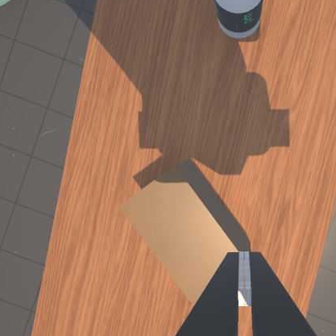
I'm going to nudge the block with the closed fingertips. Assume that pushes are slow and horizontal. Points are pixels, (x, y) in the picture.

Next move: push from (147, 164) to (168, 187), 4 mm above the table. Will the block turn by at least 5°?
No.
